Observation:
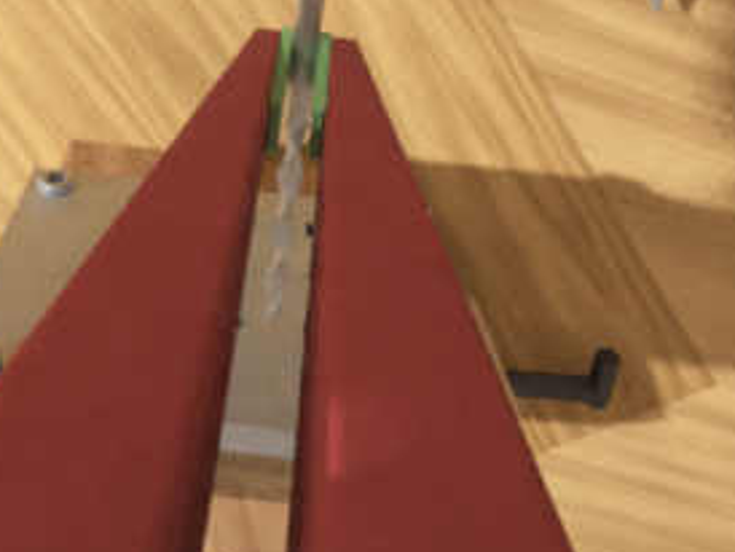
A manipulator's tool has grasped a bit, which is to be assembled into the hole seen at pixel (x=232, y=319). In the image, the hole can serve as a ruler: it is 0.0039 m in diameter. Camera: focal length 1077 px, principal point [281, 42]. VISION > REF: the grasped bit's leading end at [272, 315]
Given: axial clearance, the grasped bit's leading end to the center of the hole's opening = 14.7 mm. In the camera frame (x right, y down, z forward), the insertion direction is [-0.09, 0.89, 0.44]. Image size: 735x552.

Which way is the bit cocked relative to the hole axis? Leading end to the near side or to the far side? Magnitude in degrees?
near side, 1 degree

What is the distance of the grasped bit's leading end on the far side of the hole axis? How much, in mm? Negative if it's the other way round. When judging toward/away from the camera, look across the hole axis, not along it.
-15.3

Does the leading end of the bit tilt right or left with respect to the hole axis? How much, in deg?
0 degrees

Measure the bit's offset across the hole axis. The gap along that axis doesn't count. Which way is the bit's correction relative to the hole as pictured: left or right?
Left

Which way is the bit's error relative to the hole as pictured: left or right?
Right
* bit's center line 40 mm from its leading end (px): [303, 60]
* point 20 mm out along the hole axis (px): [242, 216]
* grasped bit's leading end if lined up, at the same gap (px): [239, 244]
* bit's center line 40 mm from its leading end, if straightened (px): [302, 61]
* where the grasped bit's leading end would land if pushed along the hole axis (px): [263, 394]
